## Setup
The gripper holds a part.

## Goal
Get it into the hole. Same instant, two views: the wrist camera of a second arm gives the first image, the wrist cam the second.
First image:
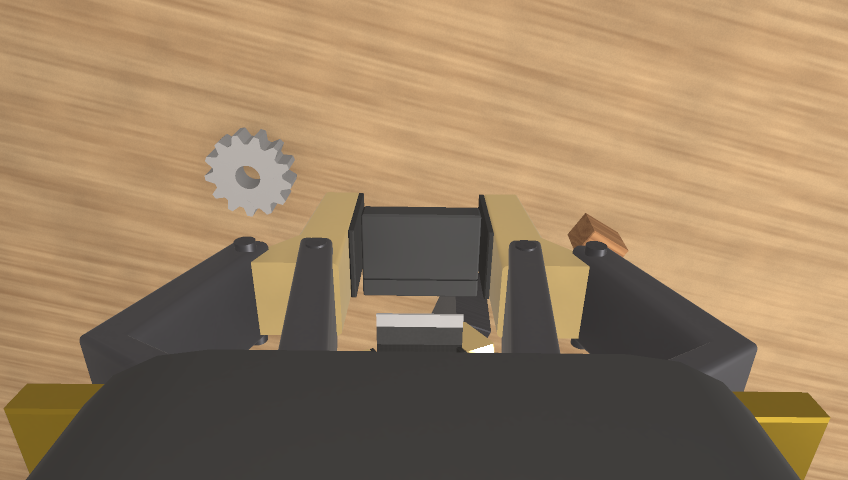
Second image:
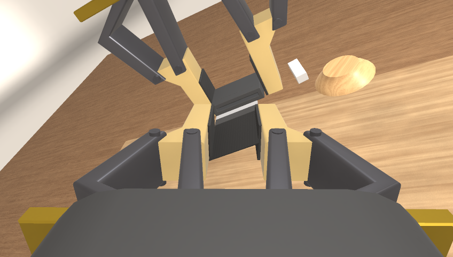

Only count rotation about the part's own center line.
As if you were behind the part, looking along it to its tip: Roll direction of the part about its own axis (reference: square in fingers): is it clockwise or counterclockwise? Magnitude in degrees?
25.2° counterclockwise
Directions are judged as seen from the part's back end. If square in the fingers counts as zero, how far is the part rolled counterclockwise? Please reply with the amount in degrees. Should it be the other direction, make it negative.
25.2
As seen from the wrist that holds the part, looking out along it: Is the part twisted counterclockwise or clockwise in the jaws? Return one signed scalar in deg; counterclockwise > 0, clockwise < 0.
25.2
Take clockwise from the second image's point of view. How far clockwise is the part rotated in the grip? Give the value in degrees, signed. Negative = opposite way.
-25.2
